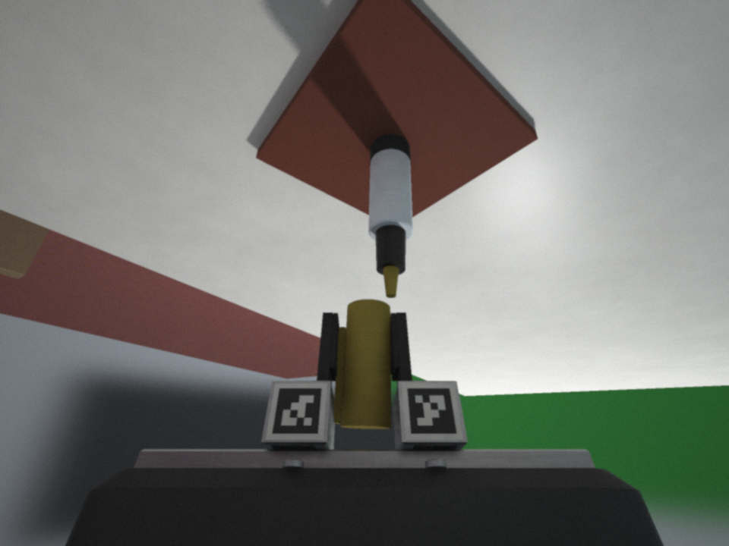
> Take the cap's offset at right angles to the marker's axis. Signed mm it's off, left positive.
8 mm
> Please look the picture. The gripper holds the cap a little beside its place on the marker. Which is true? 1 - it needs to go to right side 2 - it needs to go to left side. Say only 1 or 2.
1
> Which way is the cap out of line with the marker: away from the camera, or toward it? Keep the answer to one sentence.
It is out of line away from the camera.
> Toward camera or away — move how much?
8 mm toward the camera.
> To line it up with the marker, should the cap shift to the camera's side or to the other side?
the camera's side
